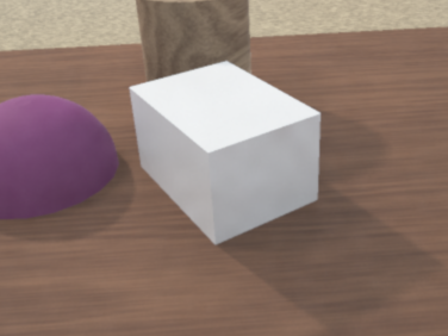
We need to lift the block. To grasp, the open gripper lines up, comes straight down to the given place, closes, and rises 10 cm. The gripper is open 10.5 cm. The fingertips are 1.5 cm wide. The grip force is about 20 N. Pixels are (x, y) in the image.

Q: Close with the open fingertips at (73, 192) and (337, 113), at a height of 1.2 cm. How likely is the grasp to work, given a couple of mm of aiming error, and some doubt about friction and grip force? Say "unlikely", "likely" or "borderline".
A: likely
